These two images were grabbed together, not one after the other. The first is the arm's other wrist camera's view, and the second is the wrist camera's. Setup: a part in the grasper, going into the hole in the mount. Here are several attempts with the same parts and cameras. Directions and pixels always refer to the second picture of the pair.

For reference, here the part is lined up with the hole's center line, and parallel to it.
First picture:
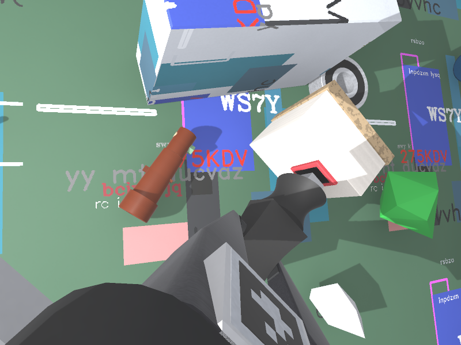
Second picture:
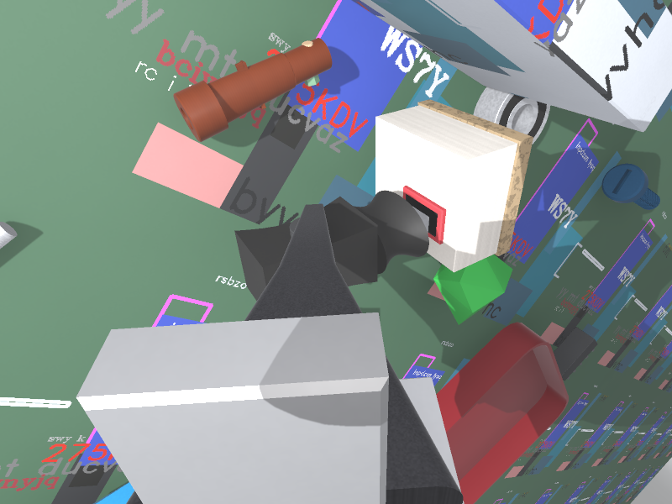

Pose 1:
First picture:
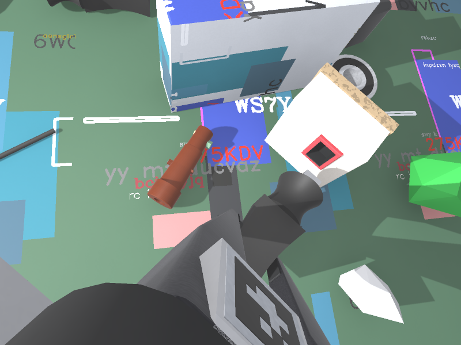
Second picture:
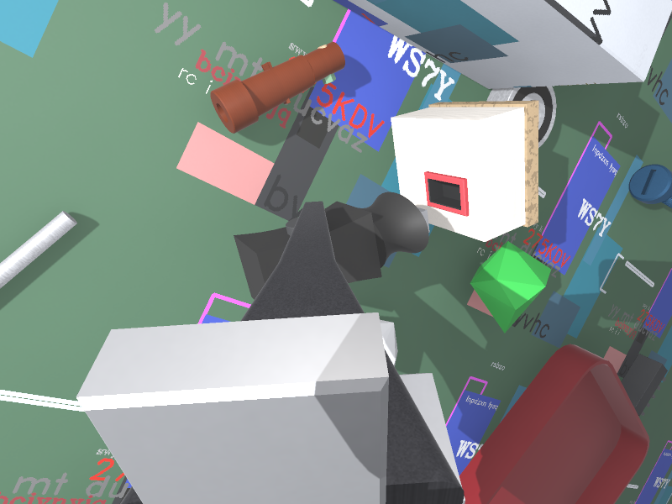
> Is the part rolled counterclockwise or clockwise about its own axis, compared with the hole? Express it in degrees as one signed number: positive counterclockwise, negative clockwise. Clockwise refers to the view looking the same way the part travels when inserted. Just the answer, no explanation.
1.1

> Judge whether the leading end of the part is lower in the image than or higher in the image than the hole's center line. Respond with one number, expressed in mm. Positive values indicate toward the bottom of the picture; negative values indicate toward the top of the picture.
4.0

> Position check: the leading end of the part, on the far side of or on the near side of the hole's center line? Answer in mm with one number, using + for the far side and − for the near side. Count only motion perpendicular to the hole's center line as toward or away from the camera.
-1.7

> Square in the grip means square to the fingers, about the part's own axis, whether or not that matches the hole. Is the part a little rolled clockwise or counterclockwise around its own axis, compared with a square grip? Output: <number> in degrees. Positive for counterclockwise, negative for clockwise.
15.2

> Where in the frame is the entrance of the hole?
(443, 193)
